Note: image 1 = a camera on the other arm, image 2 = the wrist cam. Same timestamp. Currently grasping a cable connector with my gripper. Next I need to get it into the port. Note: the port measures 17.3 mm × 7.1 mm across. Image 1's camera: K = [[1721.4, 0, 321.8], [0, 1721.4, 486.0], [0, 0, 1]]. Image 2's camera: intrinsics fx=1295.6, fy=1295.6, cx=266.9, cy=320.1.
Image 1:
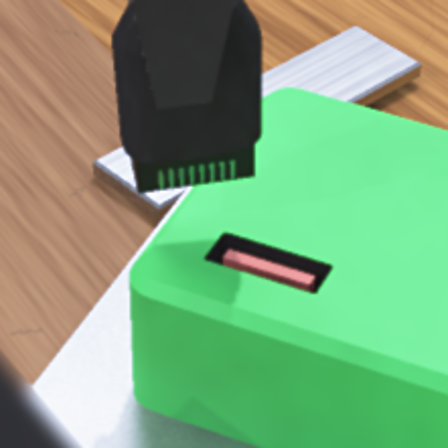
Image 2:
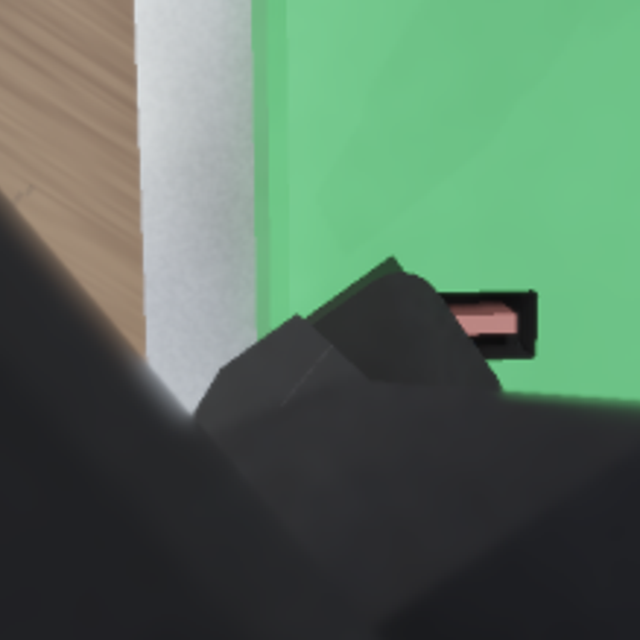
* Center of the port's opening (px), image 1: (269, 262)
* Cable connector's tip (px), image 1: (193, 171)
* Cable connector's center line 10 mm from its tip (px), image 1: (190, 116)
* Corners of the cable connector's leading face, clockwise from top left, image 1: (130, 163), (246, 147), (256, 178), (138, 195)
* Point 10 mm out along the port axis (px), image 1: (271, 205)
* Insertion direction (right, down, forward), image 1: [-0.06, 0.68, 0.73]
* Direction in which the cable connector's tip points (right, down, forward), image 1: [-0.03, 0.59, 0.81]
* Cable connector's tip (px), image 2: (337, 333)
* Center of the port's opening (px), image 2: (452, 327)
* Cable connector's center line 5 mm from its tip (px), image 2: (345, 353)
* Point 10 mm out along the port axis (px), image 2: (475, 351)
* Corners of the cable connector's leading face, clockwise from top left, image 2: (243, 360), (392, 253), (431, 306), (284, 410)
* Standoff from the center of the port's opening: 10.1 mm
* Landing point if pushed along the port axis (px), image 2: (324, 310)
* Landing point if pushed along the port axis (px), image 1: (193, 228)
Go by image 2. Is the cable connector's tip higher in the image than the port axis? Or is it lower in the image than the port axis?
Higher
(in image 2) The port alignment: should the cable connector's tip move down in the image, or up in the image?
Down
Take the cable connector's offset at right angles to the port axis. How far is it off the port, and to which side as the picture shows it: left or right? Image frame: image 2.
12.9 mm to the left
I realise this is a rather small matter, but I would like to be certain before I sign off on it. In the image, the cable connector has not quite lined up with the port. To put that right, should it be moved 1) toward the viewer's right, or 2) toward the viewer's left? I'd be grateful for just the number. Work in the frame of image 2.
1
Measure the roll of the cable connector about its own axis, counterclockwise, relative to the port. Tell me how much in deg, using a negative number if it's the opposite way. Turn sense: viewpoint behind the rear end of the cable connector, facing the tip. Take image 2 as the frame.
36
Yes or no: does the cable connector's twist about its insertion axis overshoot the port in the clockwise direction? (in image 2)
No
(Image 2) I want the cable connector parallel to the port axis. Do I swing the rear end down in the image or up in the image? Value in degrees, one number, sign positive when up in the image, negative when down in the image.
7
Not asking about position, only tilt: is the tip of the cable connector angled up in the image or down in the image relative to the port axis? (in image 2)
Up
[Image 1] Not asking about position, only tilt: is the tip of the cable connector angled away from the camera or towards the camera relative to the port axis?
Away
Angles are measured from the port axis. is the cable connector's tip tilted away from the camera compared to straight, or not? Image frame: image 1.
yes
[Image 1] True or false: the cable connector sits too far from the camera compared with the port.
True
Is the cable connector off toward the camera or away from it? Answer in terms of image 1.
away
